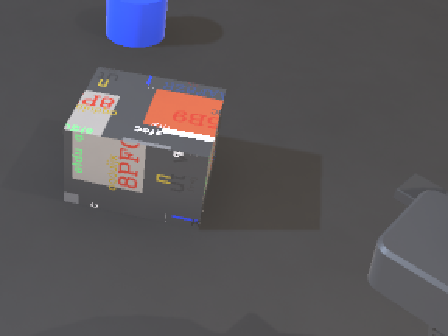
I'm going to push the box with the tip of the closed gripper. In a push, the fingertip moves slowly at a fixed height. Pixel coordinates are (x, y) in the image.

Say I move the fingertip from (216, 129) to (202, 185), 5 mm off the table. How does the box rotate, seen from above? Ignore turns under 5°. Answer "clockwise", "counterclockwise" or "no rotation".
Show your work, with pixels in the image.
In the image, it goes mostly down.
The center of mass is at (146, 144). Projected to the push's height, it's at (143, 172).
The push's line passes right of the center of mass.
Pushing down, right of the center of mass, turns it clockwise.
Answer: clockwise
